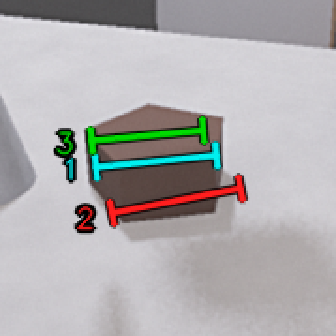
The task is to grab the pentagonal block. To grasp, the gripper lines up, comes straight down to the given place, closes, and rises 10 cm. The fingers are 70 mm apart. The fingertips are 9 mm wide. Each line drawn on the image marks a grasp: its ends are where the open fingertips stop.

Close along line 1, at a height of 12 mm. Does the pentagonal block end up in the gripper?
No
